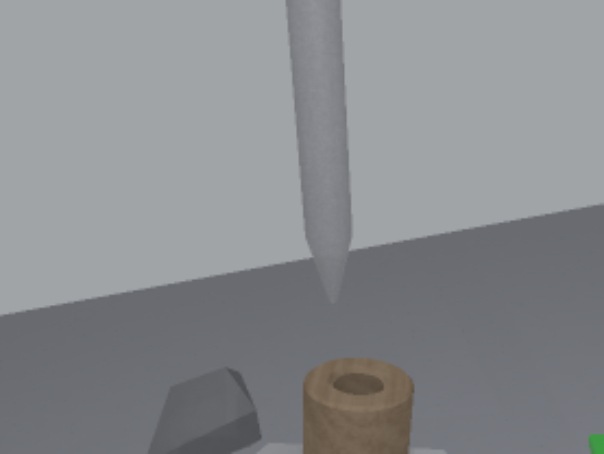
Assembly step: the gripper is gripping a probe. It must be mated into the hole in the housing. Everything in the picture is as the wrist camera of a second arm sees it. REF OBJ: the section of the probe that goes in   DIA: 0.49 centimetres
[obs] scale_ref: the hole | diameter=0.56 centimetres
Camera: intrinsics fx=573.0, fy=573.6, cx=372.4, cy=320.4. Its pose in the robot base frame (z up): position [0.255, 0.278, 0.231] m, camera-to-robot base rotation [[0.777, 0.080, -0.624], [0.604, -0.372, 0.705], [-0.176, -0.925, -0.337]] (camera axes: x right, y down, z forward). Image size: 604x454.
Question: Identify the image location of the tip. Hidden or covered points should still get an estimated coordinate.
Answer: (333, 302)
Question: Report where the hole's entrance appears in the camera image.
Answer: (359, 379)
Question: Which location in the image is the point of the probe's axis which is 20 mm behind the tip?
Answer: (320, 103)
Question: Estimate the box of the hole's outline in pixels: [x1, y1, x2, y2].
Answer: [333, 368, 384, 392]
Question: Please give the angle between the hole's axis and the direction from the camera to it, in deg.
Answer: 62°
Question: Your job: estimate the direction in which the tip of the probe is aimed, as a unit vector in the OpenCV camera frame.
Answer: [0.04, 0.93, 0.37]
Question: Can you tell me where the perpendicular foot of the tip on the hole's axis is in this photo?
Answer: (362, 309)
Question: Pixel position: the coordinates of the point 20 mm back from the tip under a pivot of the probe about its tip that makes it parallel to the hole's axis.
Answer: (337, 104)
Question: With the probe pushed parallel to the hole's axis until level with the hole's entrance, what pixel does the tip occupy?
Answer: (331, 370)
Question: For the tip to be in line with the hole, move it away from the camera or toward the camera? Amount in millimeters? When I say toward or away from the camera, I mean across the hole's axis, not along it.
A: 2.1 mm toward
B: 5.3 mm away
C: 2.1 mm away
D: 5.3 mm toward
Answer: A
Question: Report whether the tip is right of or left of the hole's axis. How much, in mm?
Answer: left, 3.1 mm
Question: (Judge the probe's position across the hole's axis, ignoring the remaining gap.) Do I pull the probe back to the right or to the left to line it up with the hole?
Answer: right
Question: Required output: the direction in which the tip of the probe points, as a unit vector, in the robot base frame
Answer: [-0.13, -0.06, -0.99]
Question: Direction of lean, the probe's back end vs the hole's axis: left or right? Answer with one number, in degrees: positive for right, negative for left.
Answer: -5
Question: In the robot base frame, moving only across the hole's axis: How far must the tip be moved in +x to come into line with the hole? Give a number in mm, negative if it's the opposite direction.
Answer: 3.6
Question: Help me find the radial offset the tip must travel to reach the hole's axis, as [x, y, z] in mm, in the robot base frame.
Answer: [3.6, 0.3, -0.8]
